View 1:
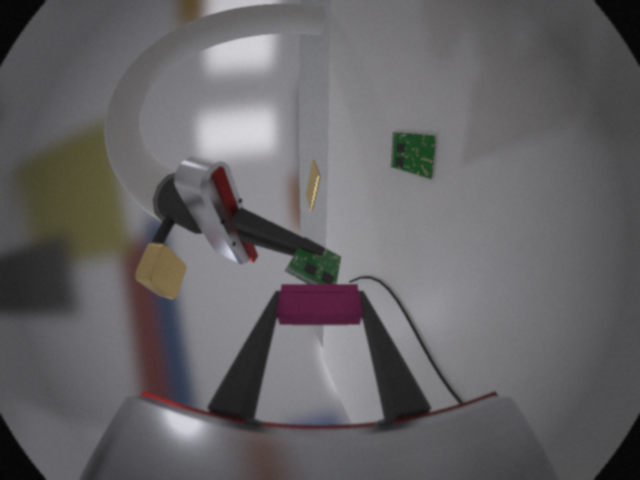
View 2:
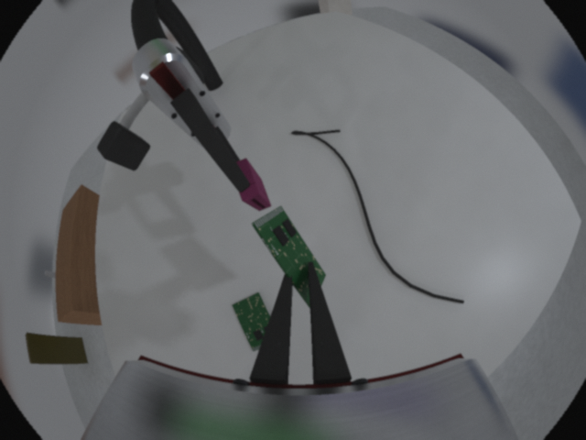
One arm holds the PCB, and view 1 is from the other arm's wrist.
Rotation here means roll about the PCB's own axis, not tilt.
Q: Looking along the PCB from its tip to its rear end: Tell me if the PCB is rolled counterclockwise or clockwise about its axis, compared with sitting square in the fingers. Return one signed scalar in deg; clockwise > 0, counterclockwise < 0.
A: 23
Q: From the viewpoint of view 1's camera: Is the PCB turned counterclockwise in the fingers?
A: no
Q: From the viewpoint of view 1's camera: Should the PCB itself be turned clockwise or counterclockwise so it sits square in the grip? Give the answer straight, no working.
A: counterclockwise
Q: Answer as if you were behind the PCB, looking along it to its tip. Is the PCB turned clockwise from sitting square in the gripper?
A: no
